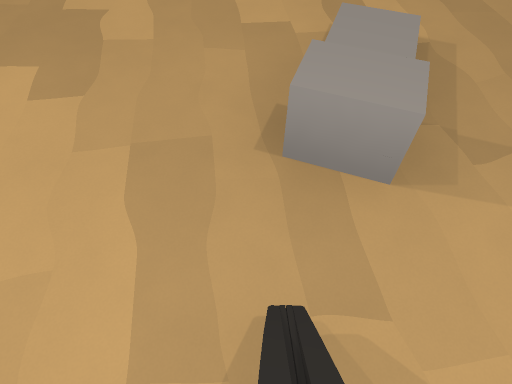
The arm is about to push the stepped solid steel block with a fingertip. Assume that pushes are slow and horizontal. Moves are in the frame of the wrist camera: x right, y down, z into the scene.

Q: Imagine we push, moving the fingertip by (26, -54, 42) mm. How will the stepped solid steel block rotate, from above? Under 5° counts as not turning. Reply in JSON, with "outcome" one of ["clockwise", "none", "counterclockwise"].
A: {"outcome": "none"}

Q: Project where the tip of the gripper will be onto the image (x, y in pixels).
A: (339, 143)

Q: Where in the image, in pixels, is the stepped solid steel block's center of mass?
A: (360, 81)
